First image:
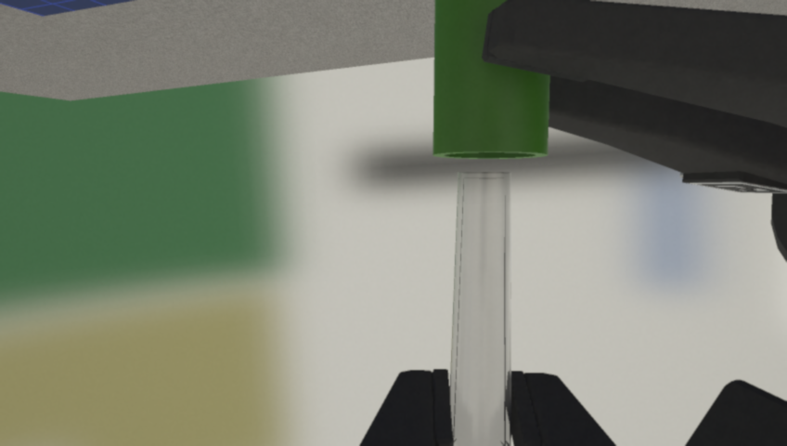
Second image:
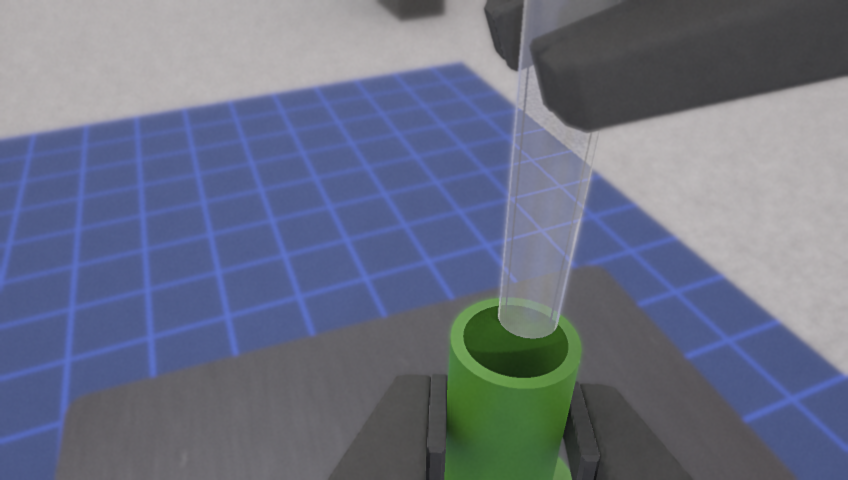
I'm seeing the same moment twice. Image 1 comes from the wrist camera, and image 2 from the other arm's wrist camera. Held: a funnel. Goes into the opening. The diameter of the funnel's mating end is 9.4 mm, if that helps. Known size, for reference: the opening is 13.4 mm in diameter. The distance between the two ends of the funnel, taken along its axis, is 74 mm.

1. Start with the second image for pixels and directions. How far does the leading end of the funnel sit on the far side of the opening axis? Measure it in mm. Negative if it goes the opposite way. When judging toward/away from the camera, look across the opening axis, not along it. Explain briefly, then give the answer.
The second image: tip at [527, 317], opening at [515, 338]
The first image: tip at [484, 172], opening at [489, 155]
Let g be the gap along the axis, d the offset away from the second image's camera, and s the offset to the right in the second image
s ≈ 1.2 mm
In the second image it looks 2.9 mm out along the axis: 0.74 g + 0.68 d - 0.01 s = 2.9
In the first image it looks 2.4 mm out along the axis: 1.0 g - 0.03 d - 0.05 s = 2.4
Solving: g = 2.5 mm, d = 1.6 mm
Final answer: 1.6
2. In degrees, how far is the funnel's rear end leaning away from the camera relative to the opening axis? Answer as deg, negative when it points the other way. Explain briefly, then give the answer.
If it were straight, the funnel would be seen about 50° from end-on
It's seen about 50° from end-on
Its rear end leans 50 - 50 = 0°
Final answer: 0
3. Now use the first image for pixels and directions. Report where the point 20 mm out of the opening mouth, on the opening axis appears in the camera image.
[486, 290]
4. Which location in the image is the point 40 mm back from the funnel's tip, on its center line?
[479, 442]
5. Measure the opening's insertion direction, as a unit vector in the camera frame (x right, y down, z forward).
[0.01, -1.00, -0.06]
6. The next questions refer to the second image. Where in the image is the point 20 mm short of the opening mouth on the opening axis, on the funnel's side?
[534, 203]
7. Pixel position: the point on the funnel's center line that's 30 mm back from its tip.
[562, 87]
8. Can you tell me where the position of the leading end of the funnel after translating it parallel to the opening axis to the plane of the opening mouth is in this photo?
[525, 332]
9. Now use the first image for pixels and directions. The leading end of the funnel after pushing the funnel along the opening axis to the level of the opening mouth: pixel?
[484, 154]
